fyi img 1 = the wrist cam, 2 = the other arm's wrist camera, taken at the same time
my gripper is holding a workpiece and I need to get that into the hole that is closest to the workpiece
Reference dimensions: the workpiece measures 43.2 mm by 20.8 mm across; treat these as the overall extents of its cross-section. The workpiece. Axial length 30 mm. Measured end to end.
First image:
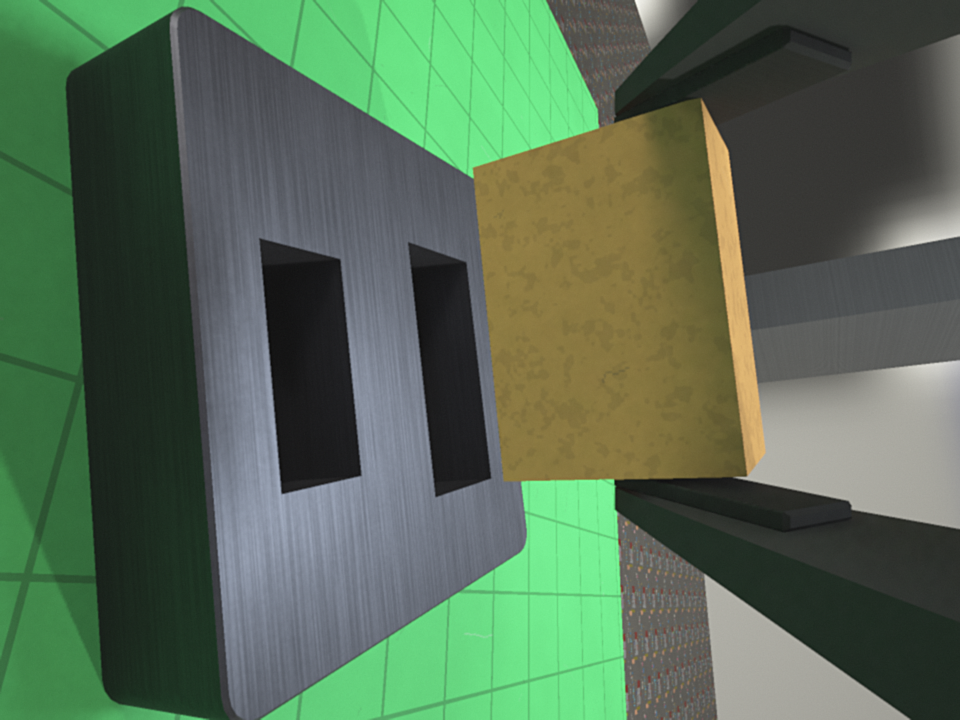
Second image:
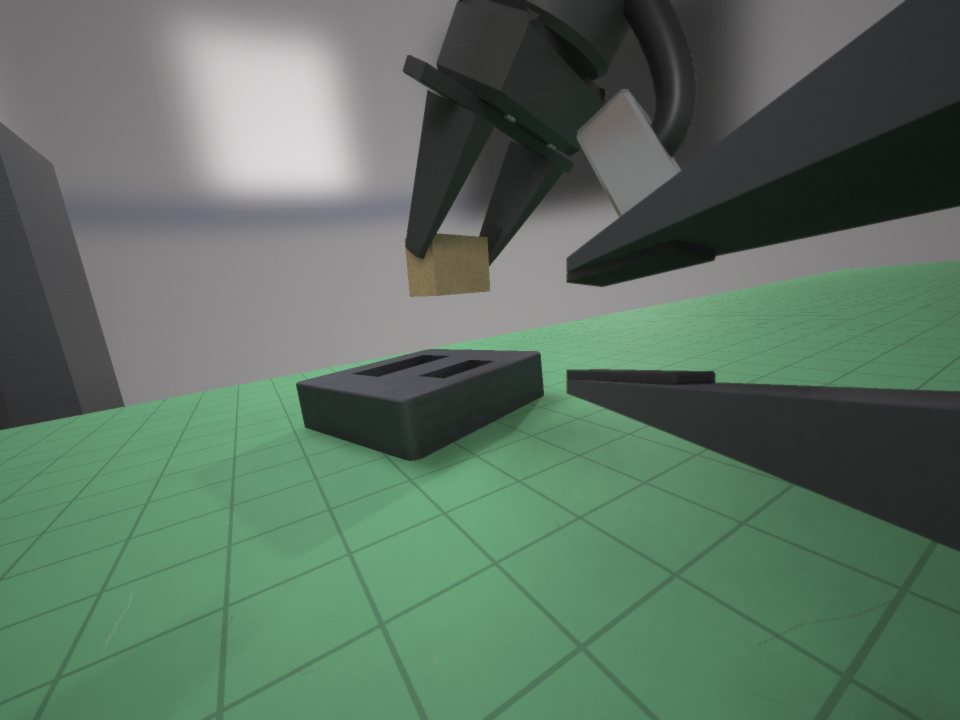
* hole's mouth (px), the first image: (313, 365)
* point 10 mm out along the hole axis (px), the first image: (356, 357)
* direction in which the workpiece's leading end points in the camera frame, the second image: [0.06, 0.98, 0.20]
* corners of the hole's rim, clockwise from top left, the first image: (259, 238), (340, 258), (361, 475), (281, 494)
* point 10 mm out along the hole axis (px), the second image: (456, 351)
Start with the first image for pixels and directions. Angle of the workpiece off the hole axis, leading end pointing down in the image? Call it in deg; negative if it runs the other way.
-1
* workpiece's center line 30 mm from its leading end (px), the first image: (732, 292)
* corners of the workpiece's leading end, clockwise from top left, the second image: (409, 296), (464, 292), (490, 291), (436, 295)
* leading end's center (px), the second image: (451, 294)
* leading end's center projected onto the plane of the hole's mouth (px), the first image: (305, 365)
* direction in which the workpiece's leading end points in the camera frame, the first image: [-0.86, 0.11, 0.49]
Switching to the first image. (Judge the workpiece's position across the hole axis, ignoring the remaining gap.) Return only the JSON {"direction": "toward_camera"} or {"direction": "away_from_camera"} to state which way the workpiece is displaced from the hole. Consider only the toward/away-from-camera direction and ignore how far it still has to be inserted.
{"direction": "toward_camera"}
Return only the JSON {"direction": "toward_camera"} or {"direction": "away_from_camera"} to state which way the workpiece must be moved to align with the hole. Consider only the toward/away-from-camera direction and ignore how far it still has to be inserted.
{"direction": "away_from_camera"}
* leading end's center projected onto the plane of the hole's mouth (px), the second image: (461, 368)
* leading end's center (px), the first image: (521, 326)
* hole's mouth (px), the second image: (458, 368)
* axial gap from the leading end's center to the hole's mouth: 43 mm
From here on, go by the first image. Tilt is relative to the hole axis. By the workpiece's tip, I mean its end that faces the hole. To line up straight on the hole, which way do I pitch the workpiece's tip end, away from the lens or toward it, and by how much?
Toward the lens, 3°
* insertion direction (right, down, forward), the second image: [0.11, 0.98, 0.19]
